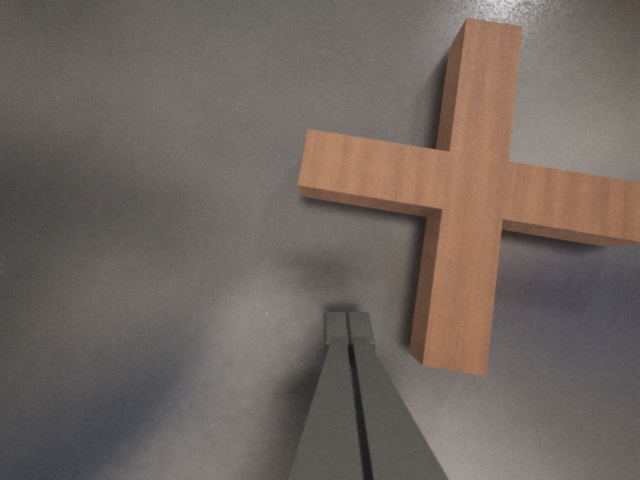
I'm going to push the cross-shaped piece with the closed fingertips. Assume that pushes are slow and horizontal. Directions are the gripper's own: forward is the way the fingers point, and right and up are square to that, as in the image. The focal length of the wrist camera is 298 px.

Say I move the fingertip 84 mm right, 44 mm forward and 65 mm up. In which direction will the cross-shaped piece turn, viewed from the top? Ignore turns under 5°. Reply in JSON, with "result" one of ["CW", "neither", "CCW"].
{"result": "CCW"}

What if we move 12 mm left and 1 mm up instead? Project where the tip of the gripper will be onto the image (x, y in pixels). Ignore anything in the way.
(318, 320)

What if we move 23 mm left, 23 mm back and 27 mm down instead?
(291, 410)

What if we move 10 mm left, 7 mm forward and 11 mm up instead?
(323, 292)

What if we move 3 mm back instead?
(346, 328)

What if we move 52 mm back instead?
(359, 449)

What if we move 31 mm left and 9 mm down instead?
(277, 338)
